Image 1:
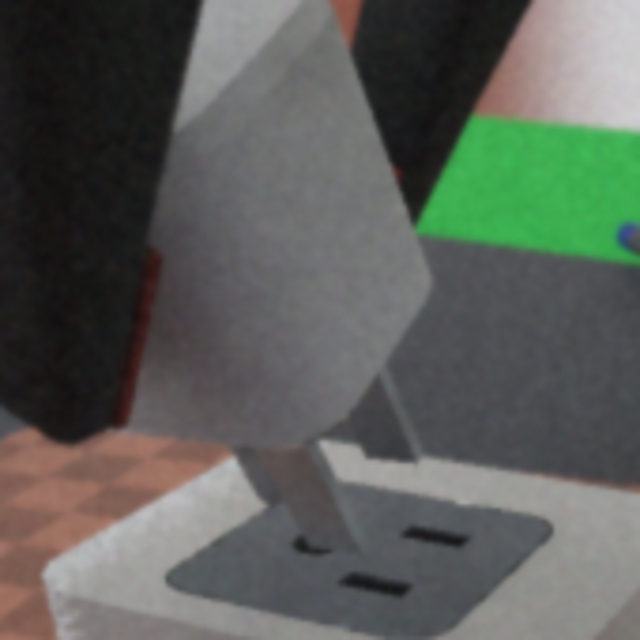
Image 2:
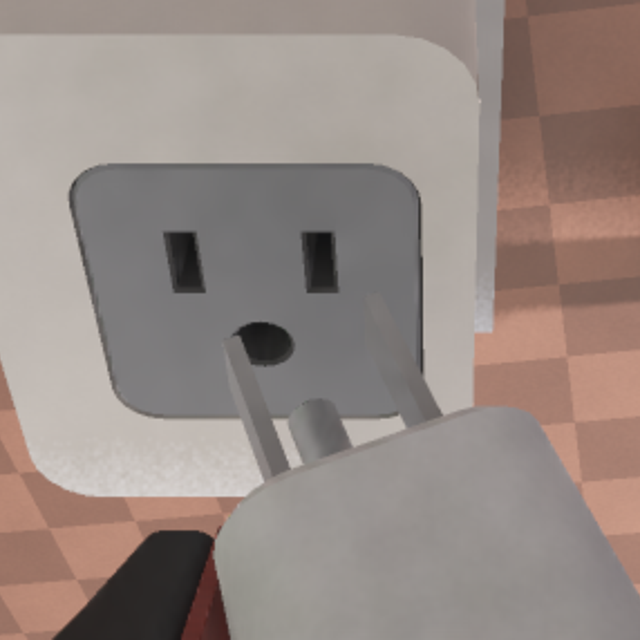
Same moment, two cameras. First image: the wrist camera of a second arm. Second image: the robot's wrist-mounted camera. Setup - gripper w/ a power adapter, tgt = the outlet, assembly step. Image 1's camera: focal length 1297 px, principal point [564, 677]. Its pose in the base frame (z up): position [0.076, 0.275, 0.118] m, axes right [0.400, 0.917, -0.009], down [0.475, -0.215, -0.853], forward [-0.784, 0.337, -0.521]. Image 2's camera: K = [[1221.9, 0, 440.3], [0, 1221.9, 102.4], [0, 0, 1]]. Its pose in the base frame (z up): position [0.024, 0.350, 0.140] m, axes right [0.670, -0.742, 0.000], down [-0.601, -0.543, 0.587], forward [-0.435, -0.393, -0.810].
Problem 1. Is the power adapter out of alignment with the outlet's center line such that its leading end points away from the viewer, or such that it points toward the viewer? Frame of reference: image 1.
Away
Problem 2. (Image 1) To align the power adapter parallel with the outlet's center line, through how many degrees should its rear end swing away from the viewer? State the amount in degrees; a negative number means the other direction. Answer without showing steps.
17
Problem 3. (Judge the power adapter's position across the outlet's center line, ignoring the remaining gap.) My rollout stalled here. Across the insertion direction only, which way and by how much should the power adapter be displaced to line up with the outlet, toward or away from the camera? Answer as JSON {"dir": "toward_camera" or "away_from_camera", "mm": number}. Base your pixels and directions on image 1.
{"dir": "away_from_camera", "mm": 4.2}
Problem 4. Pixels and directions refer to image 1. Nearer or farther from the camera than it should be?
nearer
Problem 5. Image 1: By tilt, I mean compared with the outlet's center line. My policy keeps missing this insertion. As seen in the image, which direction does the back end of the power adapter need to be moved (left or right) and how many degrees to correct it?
Right, 16 degrees
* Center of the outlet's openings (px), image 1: [366, 551]
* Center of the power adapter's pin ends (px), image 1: [326, 497]
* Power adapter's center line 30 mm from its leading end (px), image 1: [197, 246]
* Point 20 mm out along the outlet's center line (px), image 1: [348, 373]
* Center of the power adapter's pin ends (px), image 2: [306, 372]
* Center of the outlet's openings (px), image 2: [257, 302]
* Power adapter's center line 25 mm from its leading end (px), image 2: [410, 616]
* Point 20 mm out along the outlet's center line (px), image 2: [228, 475]
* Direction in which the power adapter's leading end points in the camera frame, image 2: [-0.39, -0.59, 0.71]
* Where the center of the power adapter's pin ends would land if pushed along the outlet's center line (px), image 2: [314, 305]
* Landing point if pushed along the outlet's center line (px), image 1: [335, 571]
